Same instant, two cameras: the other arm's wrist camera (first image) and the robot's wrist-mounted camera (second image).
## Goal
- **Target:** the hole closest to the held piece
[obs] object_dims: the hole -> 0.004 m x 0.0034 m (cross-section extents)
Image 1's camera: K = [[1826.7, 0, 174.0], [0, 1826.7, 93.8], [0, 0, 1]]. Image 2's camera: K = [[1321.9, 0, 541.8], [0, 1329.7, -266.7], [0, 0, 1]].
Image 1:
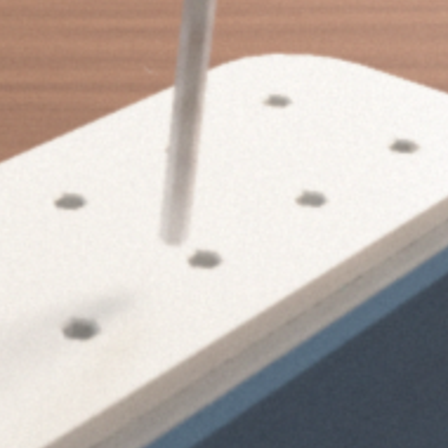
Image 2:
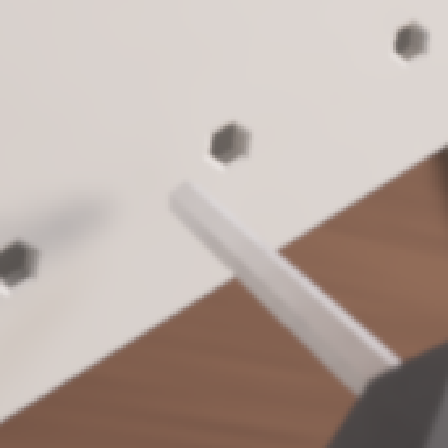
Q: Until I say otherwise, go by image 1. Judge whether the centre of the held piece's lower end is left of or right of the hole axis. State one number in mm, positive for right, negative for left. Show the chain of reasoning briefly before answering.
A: Tip at (173,240), hole at (203,258)
Gap along the axis ≈ 4.8 mm
Pushed straight in, it lands at (170,280)
Its miss has a component of 30.8 px left
Scale that way ≈ 9.3 px/mm
Offset = 30.8 / 9.3 = 3.3 mm
=> -3.3
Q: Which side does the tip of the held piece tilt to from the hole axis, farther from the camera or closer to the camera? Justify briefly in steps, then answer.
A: Tip at (173,240)
20 mm back along its center line: (192,69)
If it were straight, that would be at (183,65)
The difference has a component of 2.7 px closer to the camera
At about 3.83 px/mm, that's 2.7 / 3.83 = 0.7 mm
Its back end leans asin(0.7 / 20) = 2° that way, so its tip points farther from the camera
=> Farther
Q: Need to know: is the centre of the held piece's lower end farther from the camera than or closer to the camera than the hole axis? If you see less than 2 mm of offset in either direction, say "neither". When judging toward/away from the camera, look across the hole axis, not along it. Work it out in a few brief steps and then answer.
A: Image 1: tip at (173,240), hole at (203,258)
Image 2: tip at (184,198), hole at (228,145)
Let g be the gap along the axis, d the offset away from image 1's camera, and s the offset to the right in image 1
s ≈ -3.3 mm
In image 1 it looks 1.7 mm out along the axis: 0.88 g + 0.48 d = 1.7
In image 2 it looks 5.5 mm across the axis (down is positive): -1.0 d - 0.09 s = 5.5
Solving: g = 4.8 mm, d = -5.2 mm
=> Closer
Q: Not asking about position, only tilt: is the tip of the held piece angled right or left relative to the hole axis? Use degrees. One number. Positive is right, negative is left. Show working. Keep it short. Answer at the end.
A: Tip at (173,240)
20 mm back along its center line: (192,69)
If it were straight, that would be at (183,65)
The difference has a component of 9.2 px right
At about 9.93 px/mm, that's 9.2 / 9.93 = 0.9 mm
Its back end leans asin(0.9 / 20) = 3° that way, so its tip points left
=> -3
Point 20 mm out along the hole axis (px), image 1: (214,90)
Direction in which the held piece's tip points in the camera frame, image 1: [-0.10, 0.90, 0.43]
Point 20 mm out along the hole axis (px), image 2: (309,197)
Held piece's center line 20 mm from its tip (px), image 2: (269,276)
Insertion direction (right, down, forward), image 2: [-0.53, 0.05, 0.85]
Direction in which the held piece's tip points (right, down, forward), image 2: [-0.55, 0.00, 0.84]
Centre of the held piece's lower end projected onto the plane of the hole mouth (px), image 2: (168,185)
